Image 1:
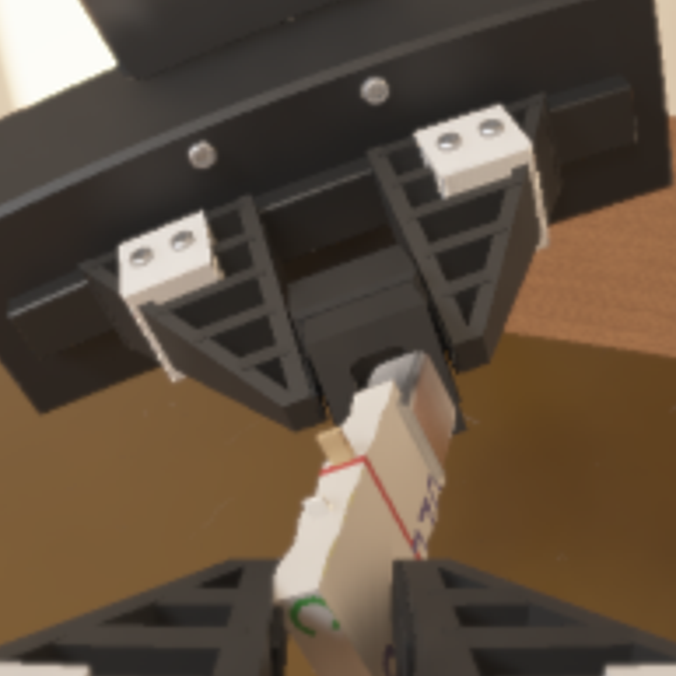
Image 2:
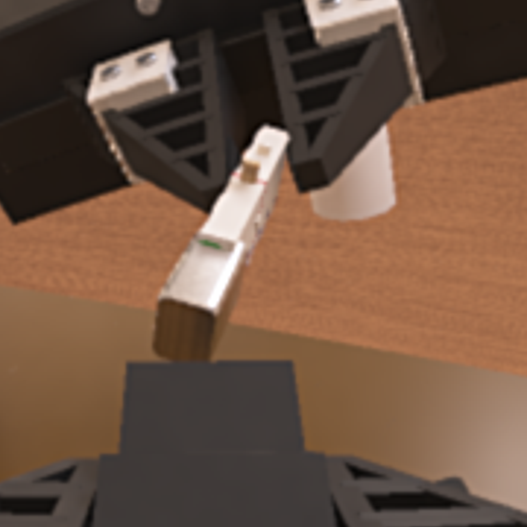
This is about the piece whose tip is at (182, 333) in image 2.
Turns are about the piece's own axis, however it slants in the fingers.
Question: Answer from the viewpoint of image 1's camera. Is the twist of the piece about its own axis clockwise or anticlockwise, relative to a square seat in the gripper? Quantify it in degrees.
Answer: 28.3° anticlockwise
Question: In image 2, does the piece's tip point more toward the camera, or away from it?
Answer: Toward
